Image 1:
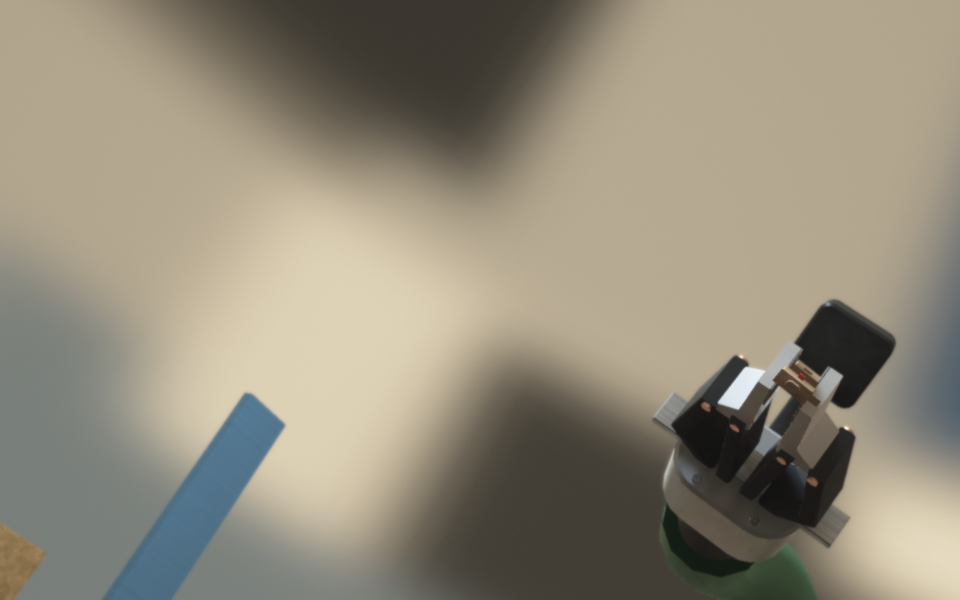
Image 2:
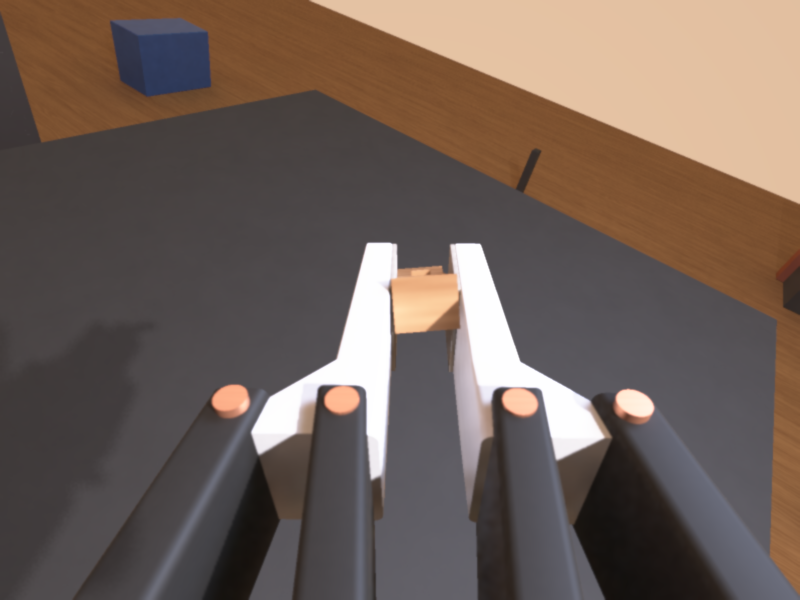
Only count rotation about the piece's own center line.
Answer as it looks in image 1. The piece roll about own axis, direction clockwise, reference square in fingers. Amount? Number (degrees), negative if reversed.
5
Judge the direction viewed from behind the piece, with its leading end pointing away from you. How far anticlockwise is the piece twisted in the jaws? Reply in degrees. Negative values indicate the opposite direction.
5
